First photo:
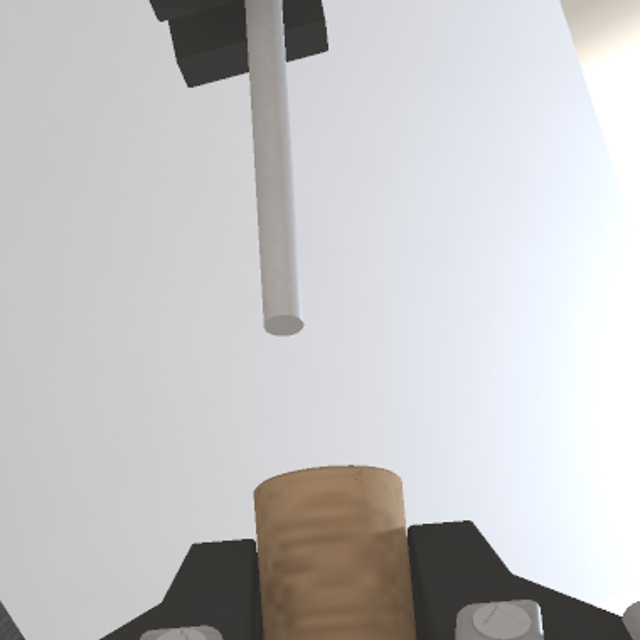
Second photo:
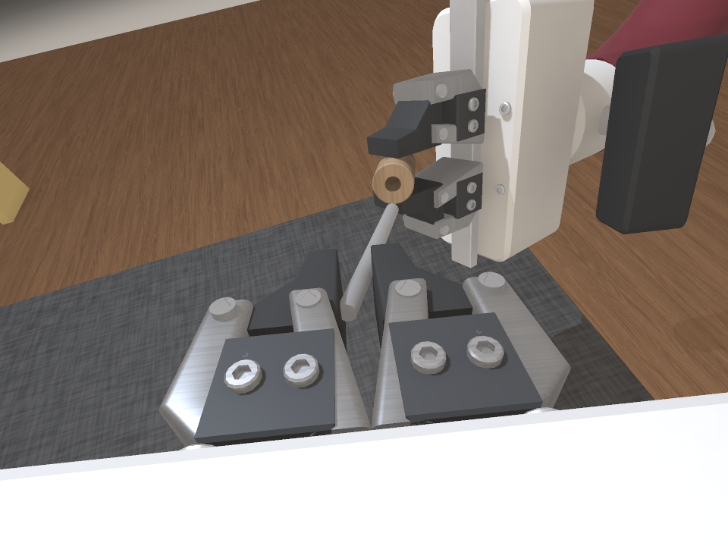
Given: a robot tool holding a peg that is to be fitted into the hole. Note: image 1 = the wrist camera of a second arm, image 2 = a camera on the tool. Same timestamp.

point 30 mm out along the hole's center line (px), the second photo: (385, 214)
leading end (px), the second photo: (392, 209)
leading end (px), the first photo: (283, 325)
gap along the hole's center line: 17.7 mm
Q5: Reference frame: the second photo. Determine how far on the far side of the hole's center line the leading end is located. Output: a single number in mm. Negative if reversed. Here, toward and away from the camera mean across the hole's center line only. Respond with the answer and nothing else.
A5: 2.9
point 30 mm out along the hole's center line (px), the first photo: (305, 219)
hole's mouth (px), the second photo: (392, 184)
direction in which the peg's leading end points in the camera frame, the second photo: [0.22, -0.51, 0.83]
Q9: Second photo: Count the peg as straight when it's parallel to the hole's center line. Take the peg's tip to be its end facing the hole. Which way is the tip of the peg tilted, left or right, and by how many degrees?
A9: Right, 5 degrees
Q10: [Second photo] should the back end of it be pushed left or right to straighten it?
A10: right
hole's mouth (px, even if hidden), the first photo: (327, 485)
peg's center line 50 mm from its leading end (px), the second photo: (356, 290)
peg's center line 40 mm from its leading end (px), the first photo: (264, 11)
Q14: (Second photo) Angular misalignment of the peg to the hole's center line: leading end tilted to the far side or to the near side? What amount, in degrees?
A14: near side, 1 deg
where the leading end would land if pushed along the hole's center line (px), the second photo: (395, 192)
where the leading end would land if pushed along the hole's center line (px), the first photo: (296, 486)
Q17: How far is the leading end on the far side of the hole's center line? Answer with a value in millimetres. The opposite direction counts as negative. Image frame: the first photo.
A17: -0.7
